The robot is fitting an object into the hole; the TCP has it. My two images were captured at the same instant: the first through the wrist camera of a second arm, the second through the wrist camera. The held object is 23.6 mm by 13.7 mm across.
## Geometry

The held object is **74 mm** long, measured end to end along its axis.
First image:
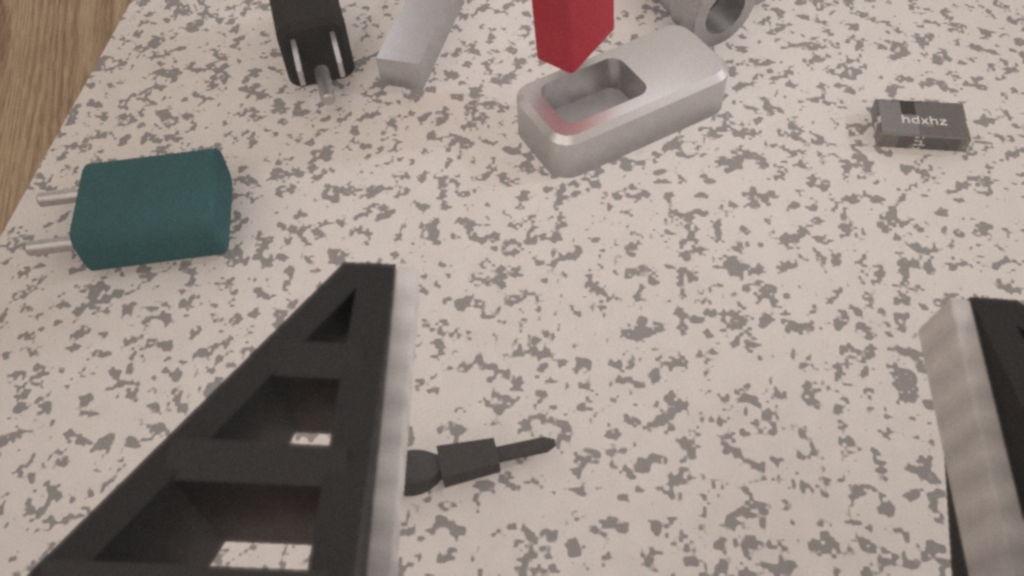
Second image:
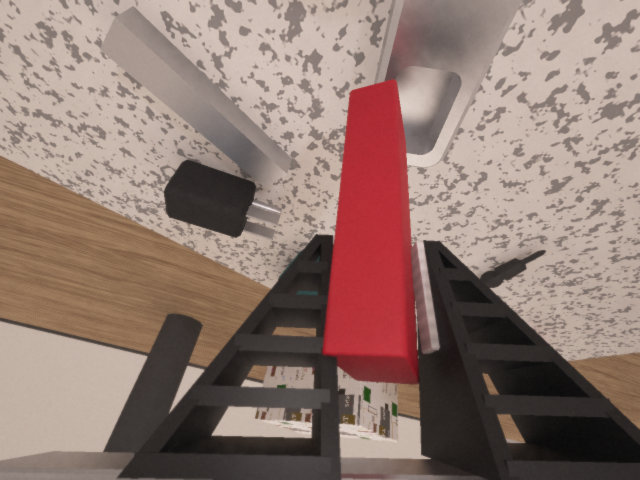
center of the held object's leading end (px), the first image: (576, 43)
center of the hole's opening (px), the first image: (593, 89)
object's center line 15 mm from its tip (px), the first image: (573, 4)
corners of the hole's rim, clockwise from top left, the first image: (535, 88), (616, 54), (652, 90), (568, 126)
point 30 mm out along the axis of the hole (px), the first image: (596, 6)
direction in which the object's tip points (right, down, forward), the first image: [0.10, 0.53, 0.84]
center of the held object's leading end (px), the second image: (379, 119)
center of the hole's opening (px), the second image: (416, 115)
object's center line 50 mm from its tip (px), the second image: (377, 257)
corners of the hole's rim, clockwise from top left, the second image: (399, 63), (466, 73), (429, 156), (376, 148)
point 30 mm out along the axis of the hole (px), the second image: (421, 173)
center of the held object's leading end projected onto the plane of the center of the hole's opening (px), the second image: (380, 105)
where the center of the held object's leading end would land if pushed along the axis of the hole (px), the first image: (575, 64)

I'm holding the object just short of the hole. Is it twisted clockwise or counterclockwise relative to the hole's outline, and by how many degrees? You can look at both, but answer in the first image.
Counterclockwise, 24 degrees.

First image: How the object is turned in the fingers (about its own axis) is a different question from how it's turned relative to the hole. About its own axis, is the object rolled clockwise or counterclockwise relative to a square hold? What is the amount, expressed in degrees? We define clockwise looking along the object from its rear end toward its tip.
counterclockwise, 24 deg

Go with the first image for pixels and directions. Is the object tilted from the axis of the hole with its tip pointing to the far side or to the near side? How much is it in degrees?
far side, 4 deg

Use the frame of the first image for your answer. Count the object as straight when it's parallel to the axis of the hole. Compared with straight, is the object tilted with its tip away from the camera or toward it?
It's tilted with its tip away from the camera.

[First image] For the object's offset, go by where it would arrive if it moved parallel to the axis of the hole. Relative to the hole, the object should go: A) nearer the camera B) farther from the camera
A

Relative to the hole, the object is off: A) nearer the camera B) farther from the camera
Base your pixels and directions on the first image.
B

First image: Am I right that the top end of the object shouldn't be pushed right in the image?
No

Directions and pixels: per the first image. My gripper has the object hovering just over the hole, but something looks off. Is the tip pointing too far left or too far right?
Too far right.

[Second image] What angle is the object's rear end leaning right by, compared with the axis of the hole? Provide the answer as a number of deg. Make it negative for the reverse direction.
1
